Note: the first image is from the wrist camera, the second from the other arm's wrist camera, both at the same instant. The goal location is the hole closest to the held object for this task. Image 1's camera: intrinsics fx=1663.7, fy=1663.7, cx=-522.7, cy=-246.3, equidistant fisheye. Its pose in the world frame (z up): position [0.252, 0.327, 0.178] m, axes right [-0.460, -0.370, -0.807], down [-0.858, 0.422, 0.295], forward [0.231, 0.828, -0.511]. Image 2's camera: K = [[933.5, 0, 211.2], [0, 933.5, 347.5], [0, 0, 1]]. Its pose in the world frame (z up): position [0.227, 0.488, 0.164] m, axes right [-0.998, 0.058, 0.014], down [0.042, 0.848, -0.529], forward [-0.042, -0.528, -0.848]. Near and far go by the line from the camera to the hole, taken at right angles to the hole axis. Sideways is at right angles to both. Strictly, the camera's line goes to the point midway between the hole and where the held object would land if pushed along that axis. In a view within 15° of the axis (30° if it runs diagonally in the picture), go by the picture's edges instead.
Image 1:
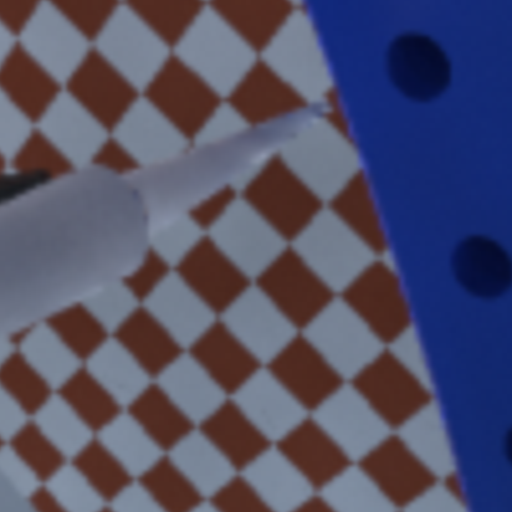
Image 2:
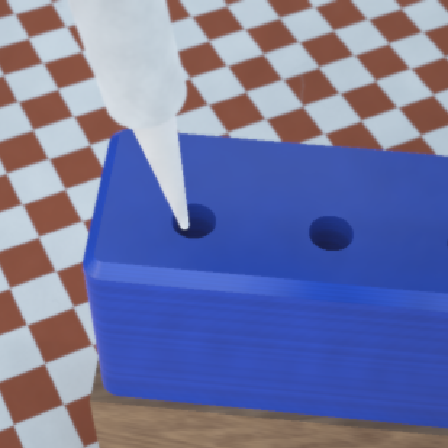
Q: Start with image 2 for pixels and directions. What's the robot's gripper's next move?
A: Tilt the held object's rear end 9° to the right and 7° further from the camera, pivoting on its tip. Move the held object 1.2 mm to the right and 5.7 mm further from the camera. Then push it straight in.
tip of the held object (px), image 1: (325, 106)
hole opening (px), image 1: (418, 67)
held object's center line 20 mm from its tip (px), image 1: (155, 195)
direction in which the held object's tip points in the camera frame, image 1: [0.91, -0.20, 0.37]
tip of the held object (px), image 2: (184, 225)
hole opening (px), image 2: (193, 220)
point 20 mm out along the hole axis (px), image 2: (193, 111)
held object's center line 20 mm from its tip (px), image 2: (154, 125)
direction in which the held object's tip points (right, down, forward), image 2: [0.14, 0.42, 0.90]
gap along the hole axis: 6.0 mm
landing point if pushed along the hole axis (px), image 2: (185, 254)
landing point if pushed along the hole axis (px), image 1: (358, 73)
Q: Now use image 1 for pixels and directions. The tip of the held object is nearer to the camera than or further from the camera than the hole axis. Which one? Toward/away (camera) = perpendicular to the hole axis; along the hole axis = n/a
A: further
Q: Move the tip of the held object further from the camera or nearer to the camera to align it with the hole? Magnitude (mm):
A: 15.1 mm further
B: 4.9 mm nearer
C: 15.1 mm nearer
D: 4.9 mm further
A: B
